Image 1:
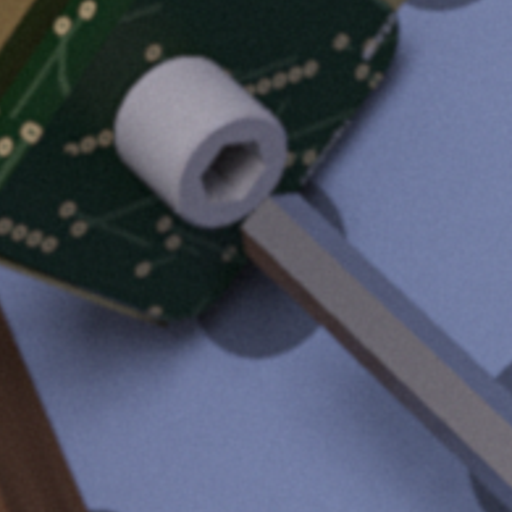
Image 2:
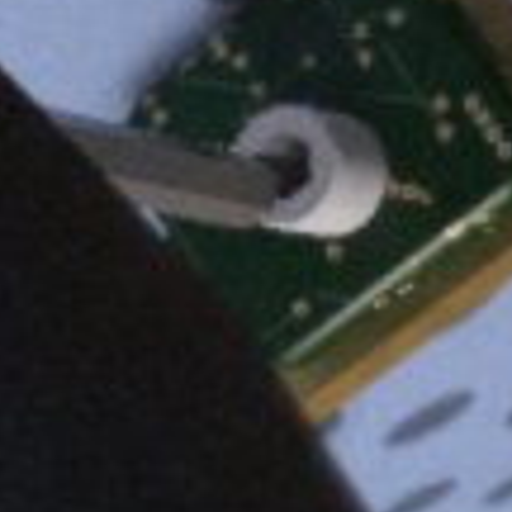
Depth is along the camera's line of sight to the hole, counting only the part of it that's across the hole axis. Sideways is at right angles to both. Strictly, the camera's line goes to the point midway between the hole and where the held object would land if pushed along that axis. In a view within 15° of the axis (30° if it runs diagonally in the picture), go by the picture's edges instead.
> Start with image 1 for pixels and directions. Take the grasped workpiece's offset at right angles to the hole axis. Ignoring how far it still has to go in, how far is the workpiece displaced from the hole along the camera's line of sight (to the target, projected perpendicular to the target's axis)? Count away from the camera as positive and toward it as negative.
-4 mm

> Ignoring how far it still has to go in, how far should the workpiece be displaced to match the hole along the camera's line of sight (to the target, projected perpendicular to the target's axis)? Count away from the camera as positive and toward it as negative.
+4 mm

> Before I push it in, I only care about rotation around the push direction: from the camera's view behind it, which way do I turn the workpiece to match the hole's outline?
Counterclockwise

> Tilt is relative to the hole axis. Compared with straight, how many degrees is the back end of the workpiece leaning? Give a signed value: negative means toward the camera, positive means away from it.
+2°

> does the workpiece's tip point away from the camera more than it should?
no
